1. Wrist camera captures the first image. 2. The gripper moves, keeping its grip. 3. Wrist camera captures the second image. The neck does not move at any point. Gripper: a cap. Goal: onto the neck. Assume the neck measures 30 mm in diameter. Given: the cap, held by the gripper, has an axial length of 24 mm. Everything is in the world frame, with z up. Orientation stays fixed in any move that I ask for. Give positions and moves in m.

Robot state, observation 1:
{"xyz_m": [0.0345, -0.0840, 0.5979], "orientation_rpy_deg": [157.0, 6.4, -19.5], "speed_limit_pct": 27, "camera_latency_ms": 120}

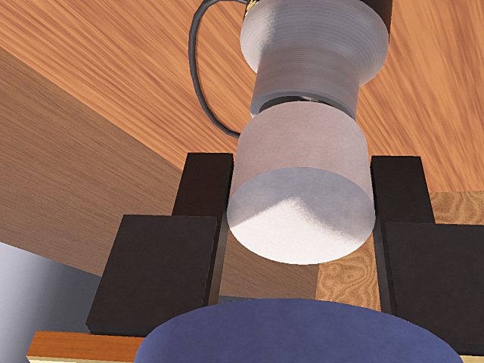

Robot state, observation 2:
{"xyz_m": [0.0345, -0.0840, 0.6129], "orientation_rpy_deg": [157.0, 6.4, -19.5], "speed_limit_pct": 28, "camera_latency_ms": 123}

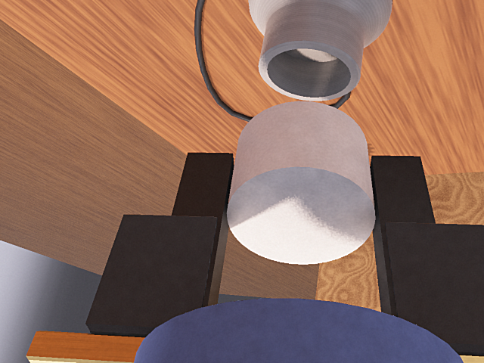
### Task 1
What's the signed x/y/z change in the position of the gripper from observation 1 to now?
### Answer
[0.0000, 0.0000, 0.0150]
